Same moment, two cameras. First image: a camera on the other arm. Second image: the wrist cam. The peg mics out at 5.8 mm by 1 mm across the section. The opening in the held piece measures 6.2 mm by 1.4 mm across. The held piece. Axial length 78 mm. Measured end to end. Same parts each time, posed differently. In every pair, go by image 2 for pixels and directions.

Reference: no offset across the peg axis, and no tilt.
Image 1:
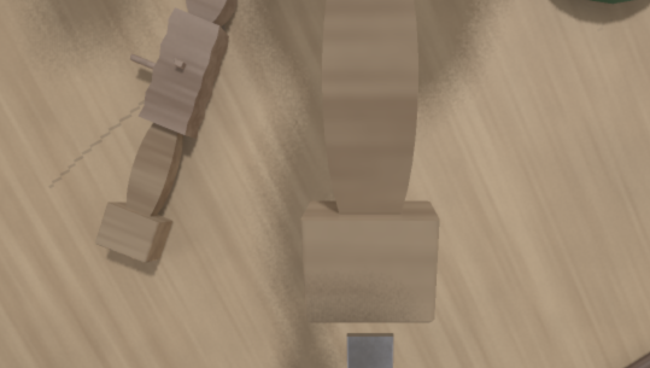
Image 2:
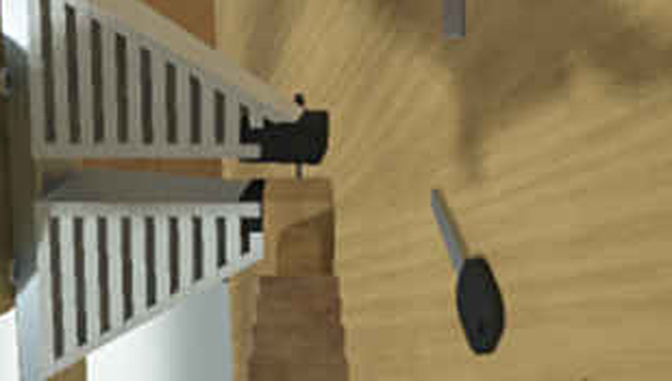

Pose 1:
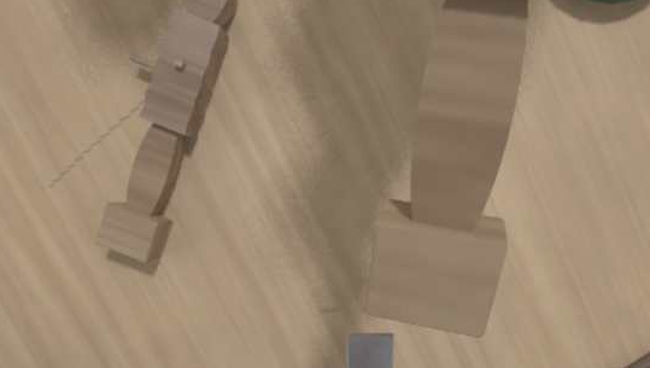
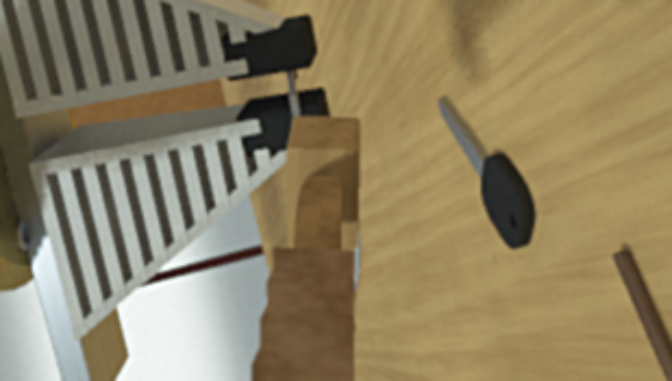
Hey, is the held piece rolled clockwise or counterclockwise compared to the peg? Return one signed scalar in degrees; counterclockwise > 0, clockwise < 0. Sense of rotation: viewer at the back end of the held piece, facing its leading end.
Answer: -11
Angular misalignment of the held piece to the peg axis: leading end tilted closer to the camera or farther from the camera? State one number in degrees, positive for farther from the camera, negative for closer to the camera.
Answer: -7
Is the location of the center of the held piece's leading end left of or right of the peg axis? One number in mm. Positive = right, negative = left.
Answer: 3

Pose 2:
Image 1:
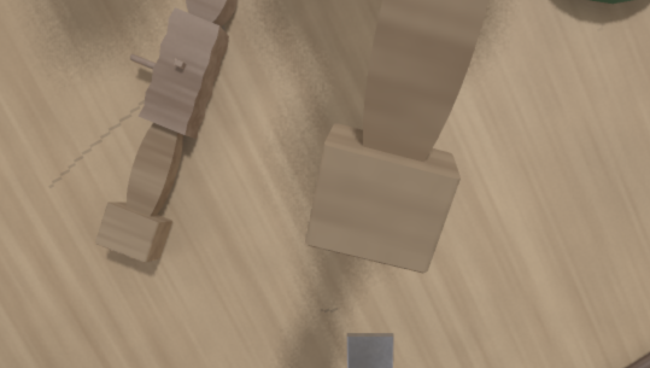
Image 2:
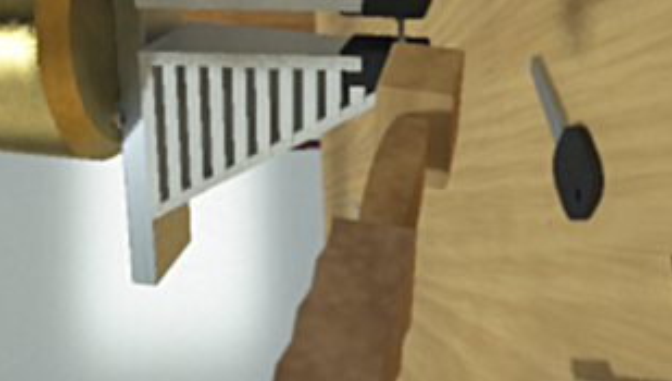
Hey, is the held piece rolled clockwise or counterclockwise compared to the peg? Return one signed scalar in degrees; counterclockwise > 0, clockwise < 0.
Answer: -2
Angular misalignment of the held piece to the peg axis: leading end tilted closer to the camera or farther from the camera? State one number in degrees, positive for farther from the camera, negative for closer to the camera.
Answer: -13
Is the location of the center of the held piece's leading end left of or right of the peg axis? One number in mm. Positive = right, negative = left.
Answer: 3

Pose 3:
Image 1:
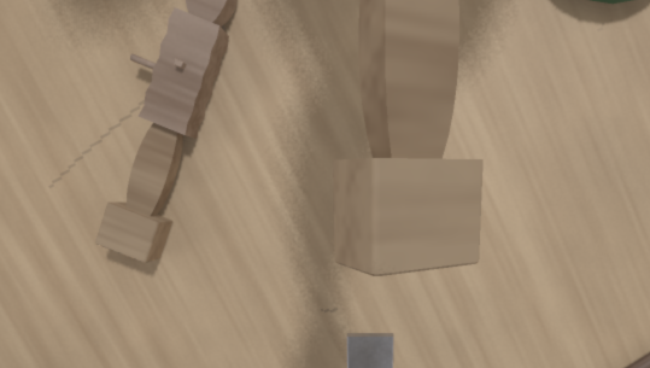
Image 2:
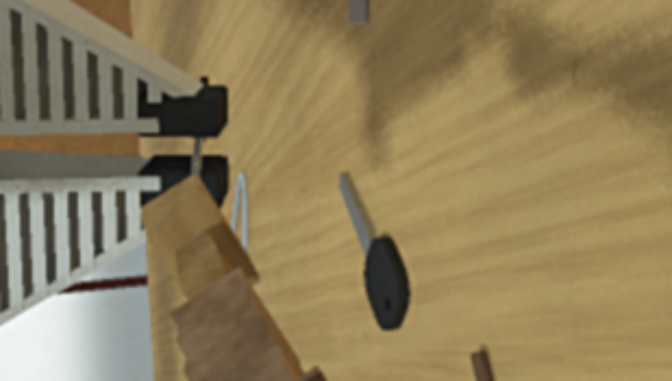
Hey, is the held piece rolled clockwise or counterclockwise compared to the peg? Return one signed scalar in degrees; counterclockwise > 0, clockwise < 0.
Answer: 30
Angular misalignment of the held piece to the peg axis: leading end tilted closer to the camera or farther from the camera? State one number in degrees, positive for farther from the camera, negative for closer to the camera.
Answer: 1
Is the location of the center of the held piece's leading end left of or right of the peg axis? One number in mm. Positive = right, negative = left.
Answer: 0
